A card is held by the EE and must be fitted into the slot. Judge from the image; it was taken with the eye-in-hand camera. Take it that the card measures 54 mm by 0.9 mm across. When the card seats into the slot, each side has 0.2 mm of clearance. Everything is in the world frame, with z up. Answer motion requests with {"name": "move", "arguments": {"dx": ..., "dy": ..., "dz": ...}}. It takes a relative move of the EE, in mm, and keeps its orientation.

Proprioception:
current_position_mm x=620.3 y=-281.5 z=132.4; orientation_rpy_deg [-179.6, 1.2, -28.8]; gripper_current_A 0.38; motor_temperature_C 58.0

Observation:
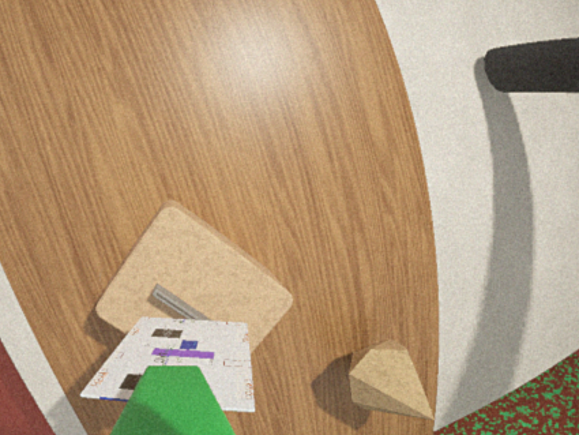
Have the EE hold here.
{"name": "move", "arguments": {"dx": 0.0, "dy": 0.0, "dz": 0.0}}
